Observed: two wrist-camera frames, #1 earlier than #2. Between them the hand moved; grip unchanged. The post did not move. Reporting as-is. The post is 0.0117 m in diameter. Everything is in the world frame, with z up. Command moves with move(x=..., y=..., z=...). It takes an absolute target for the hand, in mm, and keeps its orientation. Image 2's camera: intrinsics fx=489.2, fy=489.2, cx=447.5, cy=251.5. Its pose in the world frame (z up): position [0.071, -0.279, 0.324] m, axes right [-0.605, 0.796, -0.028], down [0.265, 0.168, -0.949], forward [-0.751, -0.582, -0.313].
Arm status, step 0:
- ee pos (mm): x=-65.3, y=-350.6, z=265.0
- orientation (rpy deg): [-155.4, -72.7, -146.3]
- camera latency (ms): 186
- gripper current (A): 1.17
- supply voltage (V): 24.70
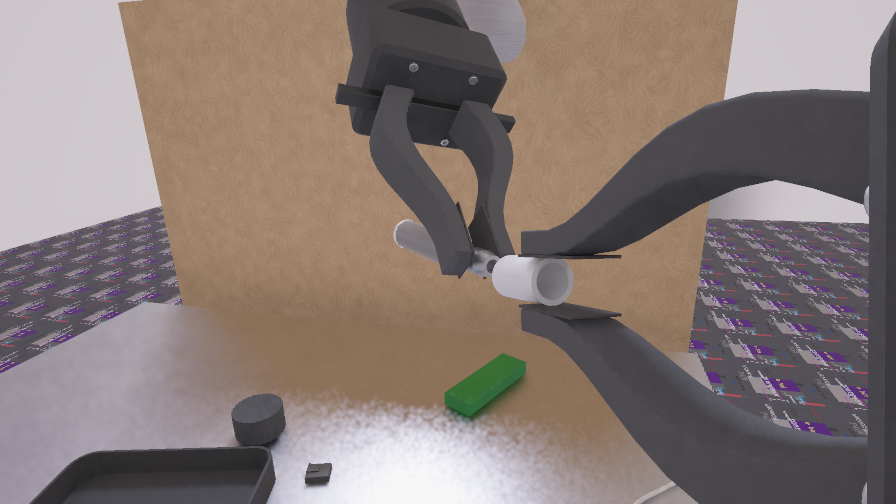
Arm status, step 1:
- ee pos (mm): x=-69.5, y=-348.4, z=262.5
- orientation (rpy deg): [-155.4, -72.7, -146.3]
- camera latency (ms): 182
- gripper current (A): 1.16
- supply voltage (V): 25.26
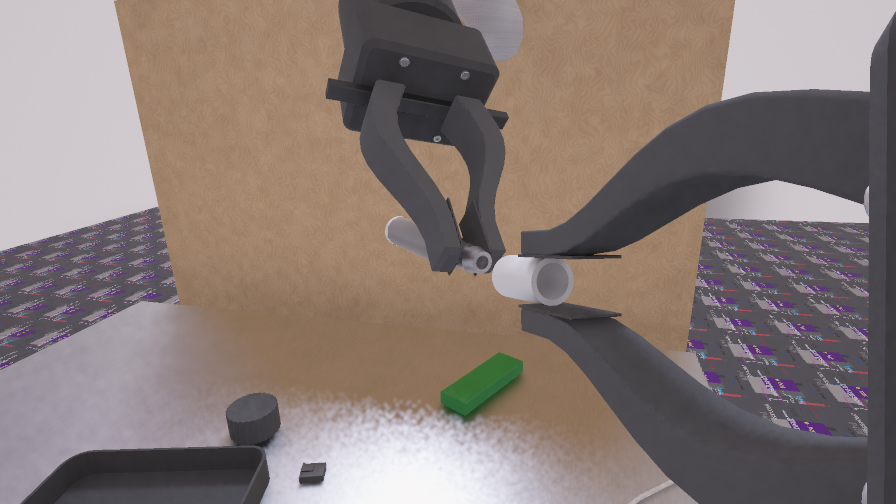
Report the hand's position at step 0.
x=-65.3, y=-350.6, z=265.0
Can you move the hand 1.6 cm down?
move(x=-69.5, y=-348.4, z=246.5)
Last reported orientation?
[-155.4, -72.7, -146.3]
